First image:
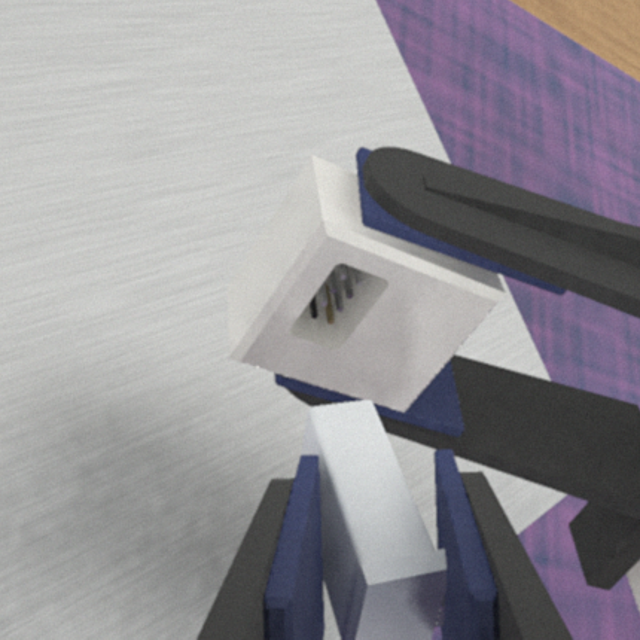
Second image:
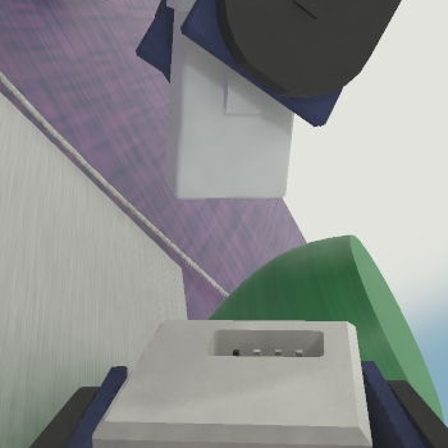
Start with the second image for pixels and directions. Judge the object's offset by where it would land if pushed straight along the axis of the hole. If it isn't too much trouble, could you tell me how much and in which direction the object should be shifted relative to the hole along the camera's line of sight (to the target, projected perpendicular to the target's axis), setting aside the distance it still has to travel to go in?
1 mm toward the camera
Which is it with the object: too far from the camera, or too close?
Too far from the camera, 1 mm.
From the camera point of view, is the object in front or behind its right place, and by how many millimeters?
Behind, 1 mm
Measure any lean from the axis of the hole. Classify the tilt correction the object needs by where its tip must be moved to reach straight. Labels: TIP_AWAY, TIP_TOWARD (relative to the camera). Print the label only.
TIP_TOWARD
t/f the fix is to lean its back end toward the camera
false
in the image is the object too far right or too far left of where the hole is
too far left
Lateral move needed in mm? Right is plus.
4 mm
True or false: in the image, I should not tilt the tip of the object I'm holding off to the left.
True
